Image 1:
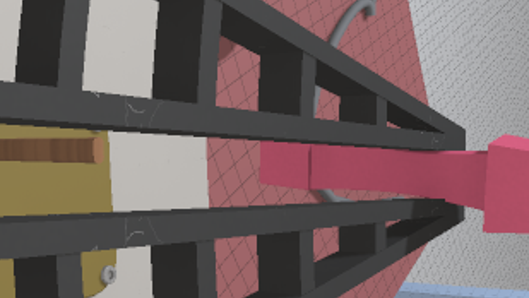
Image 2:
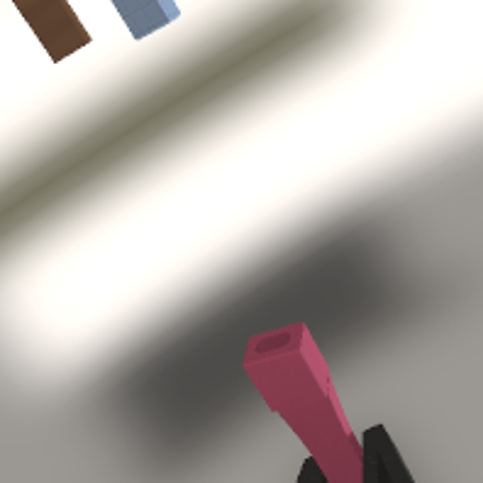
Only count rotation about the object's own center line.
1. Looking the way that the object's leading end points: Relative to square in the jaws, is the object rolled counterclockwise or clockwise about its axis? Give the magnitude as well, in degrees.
10 degrees counterclockwise

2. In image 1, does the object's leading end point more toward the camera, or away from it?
Away
